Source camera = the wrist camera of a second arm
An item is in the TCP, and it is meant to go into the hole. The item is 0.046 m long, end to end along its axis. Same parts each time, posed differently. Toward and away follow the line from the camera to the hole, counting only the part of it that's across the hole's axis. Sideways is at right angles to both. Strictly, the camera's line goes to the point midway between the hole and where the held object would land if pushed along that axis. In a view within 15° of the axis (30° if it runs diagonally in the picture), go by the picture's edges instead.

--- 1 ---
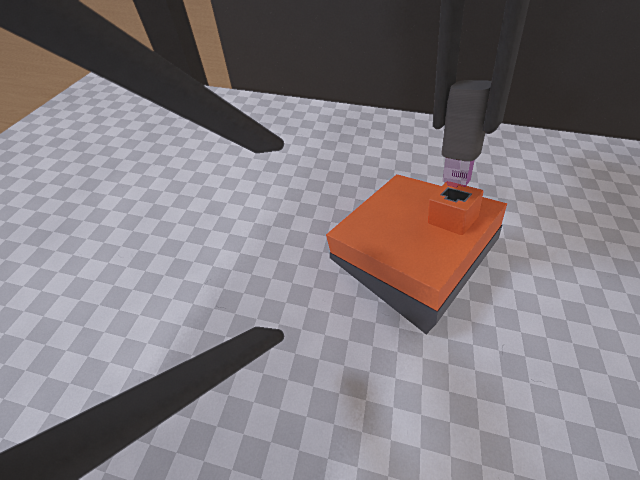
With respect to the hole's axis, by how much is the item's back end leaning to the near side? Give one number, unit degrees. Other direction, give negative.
-1
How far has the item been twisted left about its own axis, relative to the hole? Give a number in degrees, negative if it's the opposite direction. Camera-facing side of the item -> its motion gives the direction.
-4
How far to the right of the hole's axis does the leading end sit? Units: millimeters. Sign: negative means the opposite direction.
-0.7
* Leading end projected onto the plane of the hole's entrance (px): (454, 196)

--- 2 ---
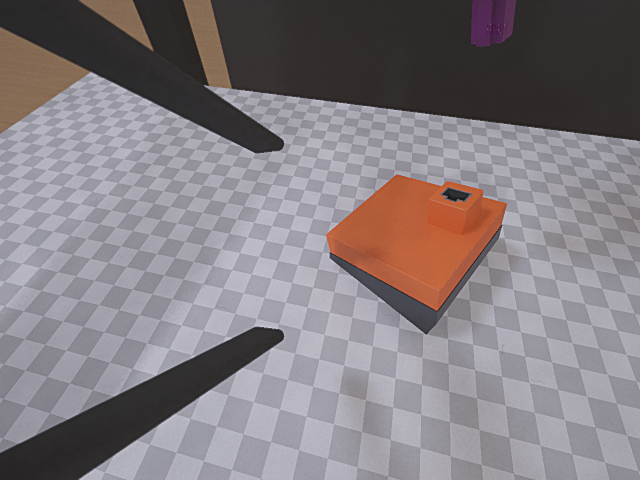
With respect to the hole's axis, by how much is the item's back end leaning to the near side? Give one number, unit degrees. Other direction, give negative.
6
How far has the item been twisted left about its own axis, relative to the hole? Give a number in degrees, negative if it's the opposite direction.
6
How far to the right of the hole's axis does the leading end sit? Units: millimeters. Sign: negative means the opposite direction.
5.1
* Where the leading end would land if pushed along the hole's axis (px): (467, 192)

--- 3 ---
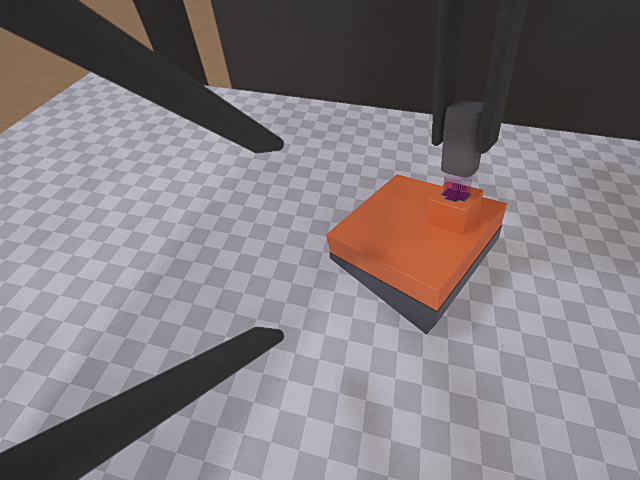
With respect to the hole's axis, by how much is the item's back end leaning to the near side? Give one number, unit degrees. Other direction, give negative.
0
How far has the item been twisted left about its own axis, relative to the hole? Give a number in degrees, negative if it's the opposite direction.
0
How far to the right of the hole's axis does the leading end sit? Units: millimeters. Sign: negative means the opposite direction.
0.0
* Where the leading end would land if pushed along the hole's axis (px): (456, 194)

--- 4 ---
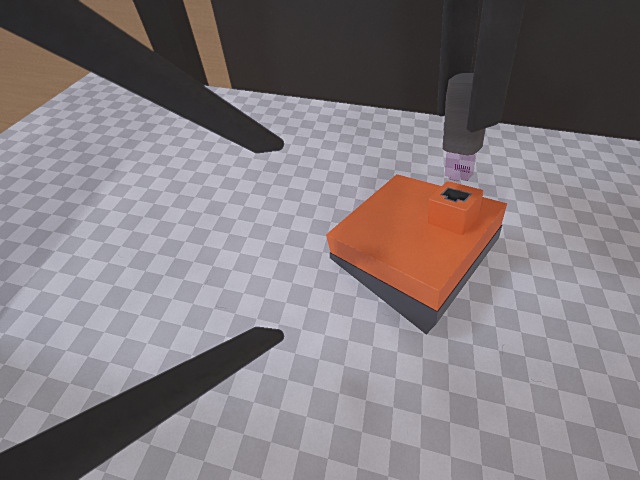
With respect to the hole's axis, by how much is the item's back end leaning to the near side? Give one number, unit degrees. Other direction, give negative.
0
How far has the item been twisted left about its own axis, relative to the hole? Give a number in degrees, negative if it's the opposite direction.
0
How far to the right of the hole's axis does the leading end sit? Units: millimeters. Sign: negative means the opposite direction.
0.1
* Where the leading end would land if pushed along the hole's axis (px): (456, 194)

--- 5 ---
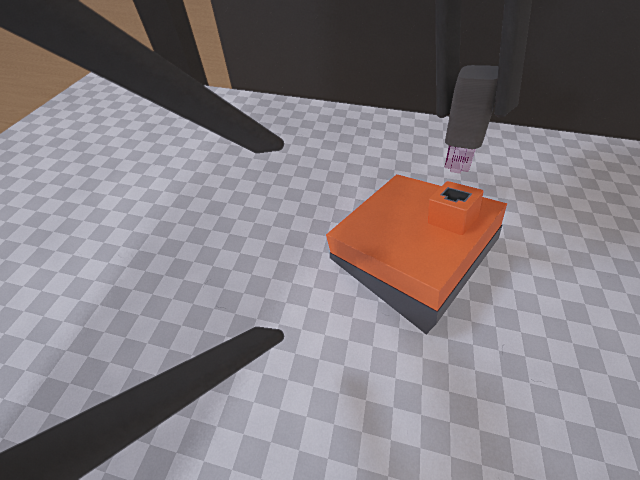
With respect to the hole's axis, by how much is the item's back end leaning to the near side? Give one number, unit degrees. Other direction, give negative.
8
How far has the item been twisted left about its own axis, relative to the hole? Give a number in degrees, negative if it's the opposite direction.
-14
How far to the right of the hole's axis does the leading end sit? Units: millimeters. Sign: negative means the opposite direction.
-0.9
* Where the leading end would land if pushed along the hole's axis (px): (454, 190)

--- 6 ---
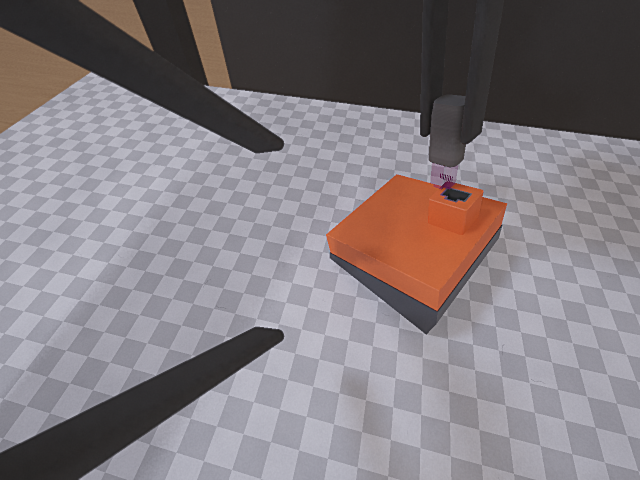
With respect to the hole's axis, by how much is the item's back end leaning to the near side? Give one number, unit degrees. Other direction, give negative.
1
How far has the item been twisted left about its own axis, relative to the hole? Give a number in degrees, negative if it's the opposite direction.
2
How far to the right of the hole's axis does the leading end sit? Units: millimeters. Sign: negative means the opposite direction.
-7.3
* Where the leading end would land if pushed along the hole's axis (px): (442, 184)

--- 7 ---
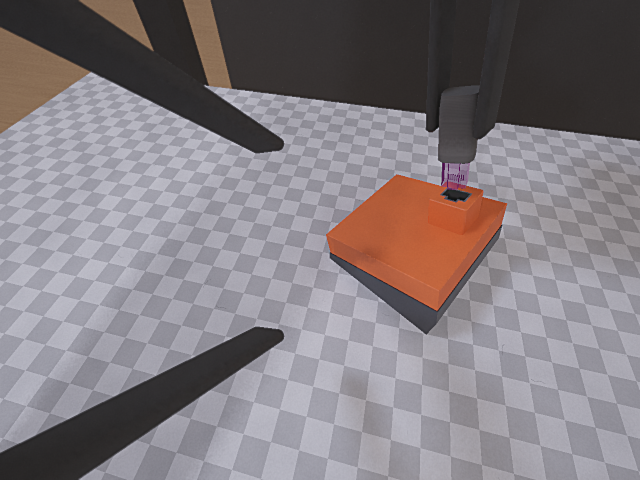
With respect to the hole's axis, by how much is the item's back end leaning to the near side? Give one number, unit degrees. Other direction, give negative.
-2
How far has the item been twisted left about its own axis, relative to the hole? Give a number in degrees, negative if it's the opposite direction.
-14
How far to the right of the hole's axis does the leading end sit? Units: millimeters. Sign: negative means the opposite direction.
-1.4
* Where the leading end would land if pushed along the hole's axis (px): (453, 195)

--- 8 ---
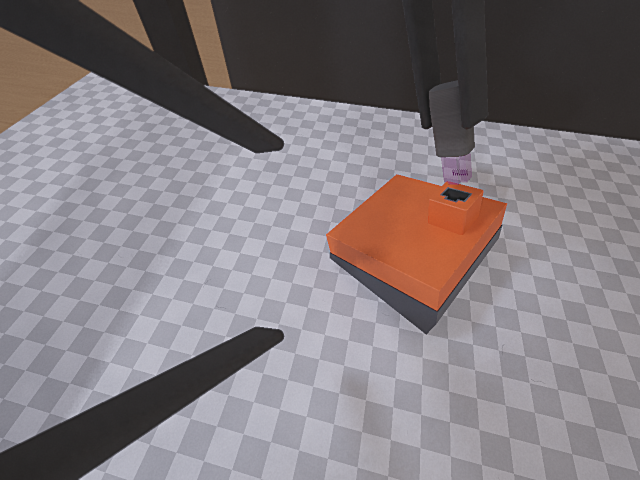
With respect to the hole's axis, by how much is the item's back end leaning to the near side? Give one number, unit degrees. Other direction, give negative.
-6
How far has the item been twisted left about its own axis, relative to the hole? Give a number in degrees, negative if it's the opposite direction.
-5
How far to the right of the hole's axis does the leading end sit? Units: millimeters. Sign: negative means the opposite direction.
0.0
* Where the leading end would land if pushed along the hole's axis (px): (456, 194)
